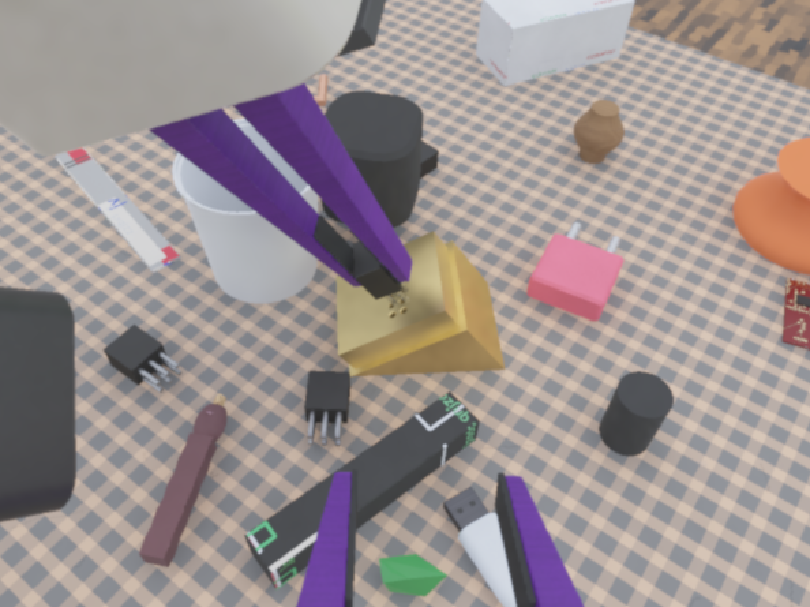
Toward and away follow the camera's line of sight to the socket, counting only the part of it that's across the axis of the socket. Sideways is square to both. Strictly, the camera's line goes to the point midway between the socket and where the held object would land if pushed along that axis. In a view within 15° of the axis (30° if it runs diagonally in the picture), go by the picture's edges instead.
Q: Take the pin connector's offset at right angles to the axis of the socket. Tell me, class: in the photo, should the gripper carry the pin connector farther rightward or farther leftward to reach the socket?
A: It should carry it farther leftward.
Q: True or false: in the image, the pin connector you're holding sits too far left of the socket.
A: False
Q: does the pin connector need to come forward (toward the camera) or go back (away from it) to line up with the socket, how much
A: forward, 2.0 mm
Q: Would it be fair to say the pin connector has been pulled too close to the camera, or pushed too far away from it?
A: pushed
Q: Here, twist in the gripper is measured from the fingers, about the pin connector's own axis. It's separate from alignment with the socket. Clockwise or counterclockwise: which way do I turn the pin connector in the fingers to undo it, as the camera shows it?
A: clockwise
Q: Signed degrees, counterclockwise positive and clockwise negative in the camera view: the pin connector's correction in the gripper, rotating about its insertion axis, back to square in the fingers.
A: -16°
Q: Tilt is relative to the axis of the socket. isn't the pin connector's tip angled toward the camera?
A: no
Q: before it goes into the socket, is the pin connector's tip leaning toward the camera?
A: no
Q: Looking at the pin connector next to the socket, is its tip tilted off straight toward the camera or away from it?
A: Its tip is tilted off away from the camera.
